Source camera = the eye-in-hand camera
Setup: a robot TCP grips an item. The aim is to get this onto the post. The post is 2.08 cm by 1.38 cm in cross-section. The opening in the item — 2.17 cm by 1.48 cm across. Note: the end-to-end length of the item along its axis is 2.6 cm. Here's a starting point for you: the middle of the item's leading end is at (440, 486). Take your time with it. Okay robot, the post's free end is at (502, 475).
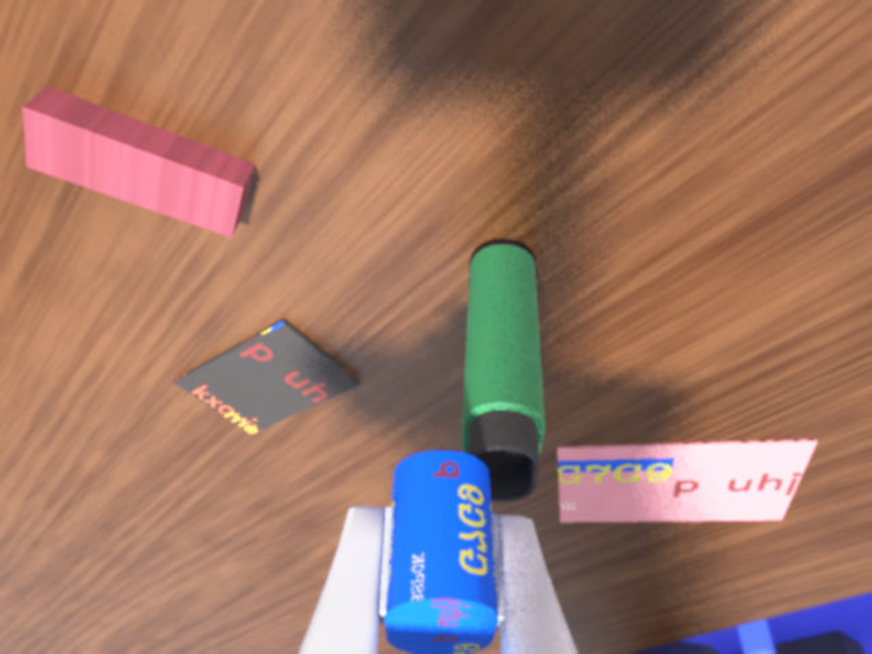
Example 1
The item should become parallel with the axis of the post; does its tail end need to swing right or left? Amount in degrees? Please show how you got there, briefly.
Leading end at (440, 486)
20 mm back along its center line: (440, 591)
If it were straight, that would be at (433, 591)
The difference has a component of 7.8 px right
At about 5.89 px/mm, that's 7.8 / 5.89 = 1.3 mm
Its tail end leans asin(1.3 / 20) = 4° that way, so its leading end points left
So: Left, 4°

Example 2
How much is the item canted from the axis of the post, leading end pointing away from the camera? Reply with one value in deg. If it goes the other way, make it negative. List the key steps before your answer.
Leading end at (440, 486)
20 mm back along its center line: (440, 591)
If it were straight, that would be at (433, 591)
The difference has a component of 0.3 px toward the camera
At about 2.39 px/mm, that's 0.3 / 2.39 = 0.1 mm
Its tail end leans asin(0.1 / 20) = 0° that way
So: 0

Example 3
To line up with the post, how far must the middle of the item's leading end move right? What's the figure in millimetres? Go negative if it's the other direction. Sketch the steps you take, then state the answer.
Leading end at (440, 486), post at (502, 475)
Gap along the axis ≈ 4.7 mm
Pushed straight on, it lands at (442, 465)
Its miss has a component of 60.2 px left
Scale that way ≈ 5.04 px/mm
Offset = 60.2 / 5.04 = 11.9 mm
So: 11.9

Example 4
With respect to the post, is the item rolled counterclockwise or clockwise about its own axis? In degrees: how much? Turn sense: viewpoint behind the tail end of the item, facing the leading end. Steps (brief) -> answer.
Across its leading end, its midline runs from (394, 485) to (487, 487)
Matched to the post, that would run from (394, 486) to (487, 486)
So it's rolled about 2° clockwise
So: Clockwise, 2°

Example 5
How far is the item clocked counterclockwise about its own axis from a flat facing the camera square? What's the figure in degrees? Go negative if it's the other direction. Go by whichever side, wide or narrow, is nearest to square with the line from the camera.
-2

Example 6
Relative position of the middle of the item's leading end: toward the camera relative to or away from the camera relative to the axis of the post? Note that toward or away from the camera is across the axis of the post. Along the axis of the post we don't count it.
Toward

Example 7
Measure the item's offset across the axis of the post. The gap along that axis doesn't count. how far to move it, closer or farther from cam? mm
farther, 2.9 mm

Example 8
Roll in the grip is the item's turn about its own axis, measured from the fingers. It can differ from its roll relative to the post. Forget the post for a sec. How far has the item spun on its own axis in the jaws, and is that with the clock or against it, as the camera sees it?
5 degrees against the clock
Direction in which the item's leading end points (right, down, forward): [0.00, -0.70, 0.72]
